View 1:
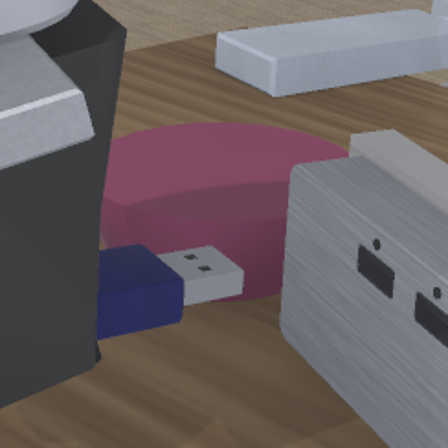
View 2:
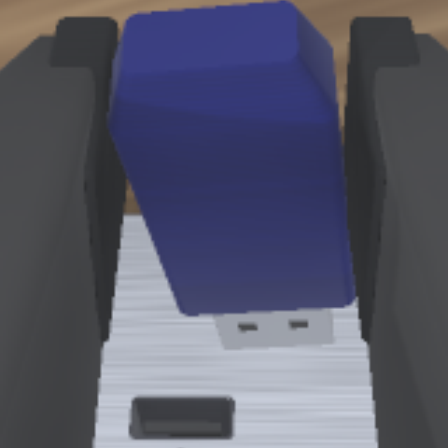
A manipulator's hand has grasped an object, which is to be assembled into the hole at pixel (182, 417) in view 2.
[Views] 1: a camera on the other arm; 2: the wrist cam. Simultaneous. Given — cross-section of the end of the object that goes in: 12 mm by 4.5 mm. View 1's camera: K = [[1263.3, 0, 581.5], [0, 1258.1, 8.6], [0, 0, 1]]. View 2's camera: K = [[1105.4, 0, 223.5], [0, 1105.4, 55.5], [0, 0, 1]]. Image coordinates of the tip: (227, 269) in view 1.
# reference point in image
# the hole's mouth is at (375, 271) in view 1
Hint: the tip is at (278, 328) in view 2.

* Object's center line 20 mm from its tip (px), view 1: (114, 290)
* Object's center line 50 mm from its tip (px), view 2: (210, 40)
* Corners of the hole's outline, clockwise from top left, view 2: (134, 399), (231, 399), (230, 436), (131, 436)
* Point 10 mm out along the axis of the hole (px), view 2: (174, 383)
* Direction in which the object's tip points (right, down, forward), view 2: [0.14, 0.62, 0.77]
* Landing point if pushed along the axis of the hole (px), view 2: (281, 411)
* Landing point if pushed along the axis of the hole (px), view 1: (342, 247)
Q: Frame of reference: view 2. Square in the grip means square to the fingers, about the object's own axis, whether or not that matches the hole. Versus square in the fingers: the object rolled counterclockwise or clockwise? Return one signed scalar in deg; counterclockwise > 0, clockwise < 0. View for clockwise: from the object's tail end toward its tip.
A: 0
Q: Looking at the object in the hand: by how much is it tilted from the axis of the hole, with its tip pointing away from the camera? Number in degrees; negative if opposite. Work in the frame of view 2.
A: 1
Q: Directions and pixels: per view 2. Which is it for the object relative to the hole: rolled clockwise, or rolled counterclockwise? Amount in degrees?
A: Counterclockwise, 1 degree
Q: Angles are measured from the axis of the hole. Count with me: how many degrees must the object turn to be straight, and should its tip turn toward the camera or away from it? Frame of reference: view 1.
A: 5 degrees, toward the camera.
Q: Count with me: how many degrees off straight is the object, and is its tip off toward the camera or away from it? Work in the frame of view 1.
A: 5 degrees, away from the camera.
